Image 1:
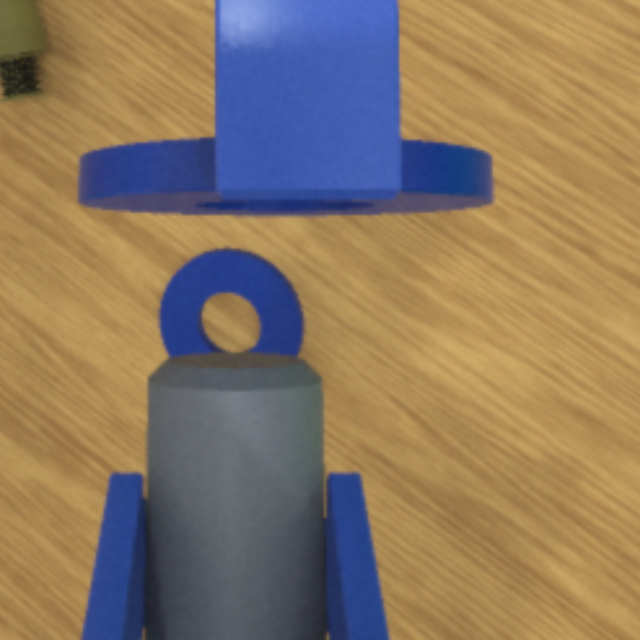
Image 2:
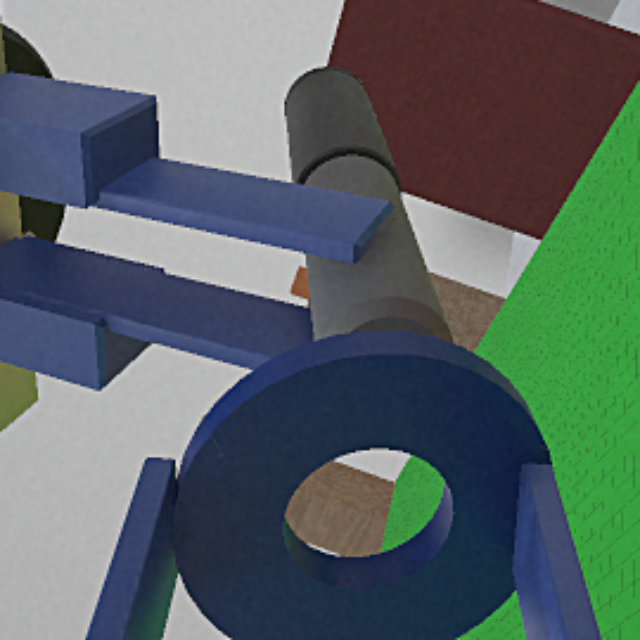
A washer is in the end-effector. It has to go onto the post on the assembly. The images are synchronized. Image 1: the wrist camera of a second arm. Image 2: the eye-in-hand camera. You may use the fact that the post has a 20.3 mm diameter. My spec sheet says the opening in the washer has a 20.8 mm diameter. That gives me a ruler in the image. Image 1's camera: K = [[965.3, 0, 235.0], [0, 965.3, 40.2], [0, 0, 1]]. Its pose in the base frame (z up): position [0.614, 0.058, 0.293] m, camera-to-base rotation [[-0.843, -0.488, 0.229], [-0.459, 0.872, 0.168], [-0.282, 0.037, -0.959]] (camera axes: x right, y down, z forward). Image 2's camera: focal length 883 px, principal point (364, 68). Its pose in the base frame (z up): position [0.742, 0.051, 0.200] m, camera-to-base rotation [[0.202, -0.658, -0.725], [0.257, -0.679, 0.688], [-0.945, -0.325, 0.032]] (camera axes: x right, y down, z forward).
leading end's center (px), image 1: (284, 205)
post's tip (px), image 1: (235, 359)
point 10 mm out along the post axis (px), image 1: (235, 271)
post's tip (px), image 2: (388, 366)
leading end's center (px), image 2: (363, 490)
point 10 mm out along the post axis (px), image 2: (399, 411)
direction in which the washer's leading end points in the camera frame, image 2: [-0.14, -0.29, 0.95]
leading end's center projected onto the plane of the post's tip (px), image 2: (349, 401)
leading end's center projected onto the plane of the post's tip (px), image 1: (285, 365)
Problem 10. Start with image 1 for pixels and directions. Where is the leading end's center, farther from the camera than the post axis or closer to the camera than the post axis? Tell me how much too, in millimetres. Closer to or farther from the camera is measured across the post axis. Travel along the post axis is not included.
5.4 mm closer
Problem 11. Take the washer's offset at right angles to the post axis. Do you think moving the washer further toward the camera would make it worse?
Yes
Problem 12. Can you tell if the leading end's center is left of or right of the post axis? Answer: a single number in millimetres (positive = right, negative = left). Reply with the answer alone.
5.7
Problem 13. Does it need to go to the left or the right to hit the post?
left
